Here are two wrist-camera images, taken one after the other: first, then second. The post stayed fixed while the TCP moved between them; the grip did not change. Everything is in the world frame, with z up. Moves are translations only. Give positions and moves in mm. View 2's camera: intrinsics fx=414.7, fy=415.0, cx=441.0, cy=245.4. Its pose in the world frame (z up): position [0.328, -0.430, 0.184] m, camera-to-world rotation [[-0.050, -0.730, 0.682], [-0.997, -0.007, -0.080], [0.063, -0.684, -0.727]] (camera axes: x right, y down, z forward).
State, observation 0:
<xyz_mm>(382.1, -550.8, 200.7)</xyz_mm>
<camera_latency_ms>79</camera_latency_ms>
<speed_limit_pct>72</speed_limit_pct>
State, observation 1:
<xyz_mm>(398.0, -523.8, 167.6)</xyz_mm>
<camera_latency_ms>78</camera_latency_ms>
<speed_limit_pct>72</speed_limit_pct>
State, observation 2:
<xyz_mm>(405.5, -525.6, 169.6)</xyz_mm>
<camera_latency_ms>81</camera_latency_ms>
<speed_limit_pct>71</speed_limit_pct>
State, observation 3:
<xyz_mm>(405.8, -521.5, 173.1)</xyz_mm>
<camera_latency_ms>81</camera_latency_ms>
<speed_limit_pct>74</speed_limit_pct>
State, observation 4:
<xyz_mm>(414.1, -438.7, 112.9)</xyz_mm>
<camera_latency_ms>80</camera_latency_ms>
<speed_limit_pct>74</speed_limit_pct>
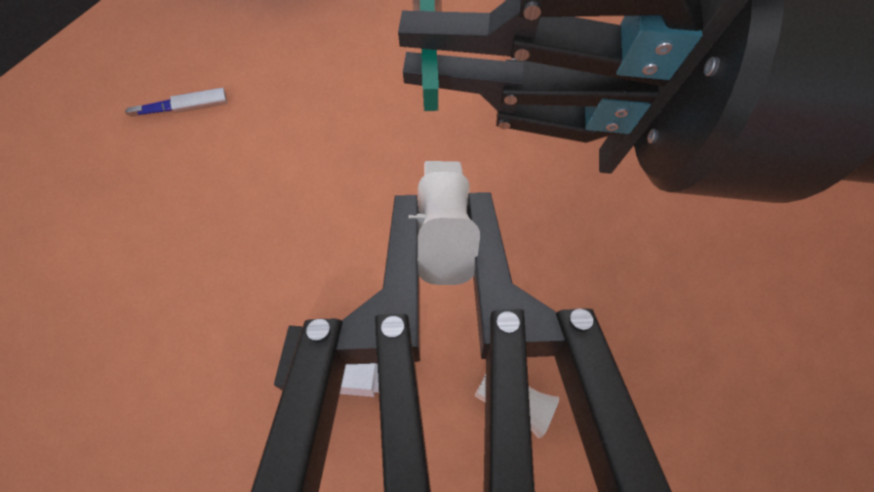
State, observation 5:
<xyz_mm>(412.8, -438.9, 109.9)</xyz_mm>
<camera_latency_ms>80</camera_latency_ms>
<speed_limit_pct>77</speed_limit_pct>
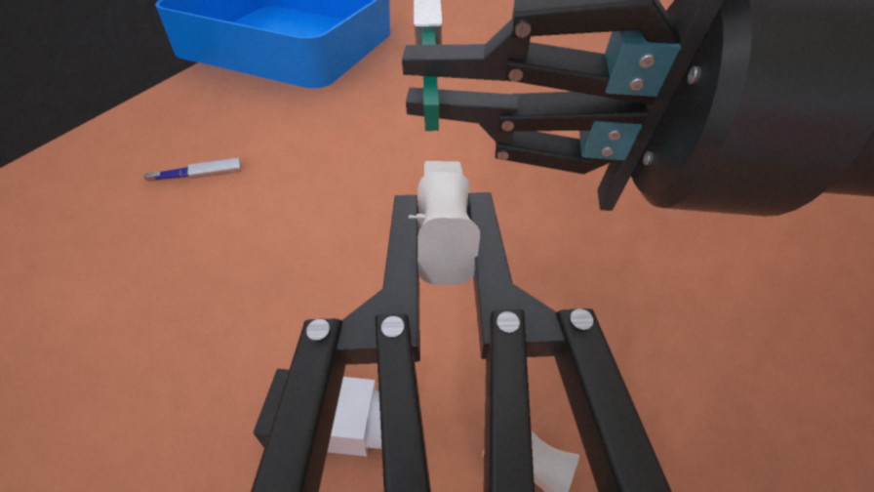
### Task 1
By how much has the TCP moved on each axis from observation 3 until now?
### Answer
(7.0, 82.6, -63.2)

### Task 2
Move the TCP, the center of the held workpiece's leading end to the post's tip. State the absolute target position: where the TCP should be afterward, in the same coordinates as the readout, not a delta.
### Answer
(443.3, -436.8, 114.6)
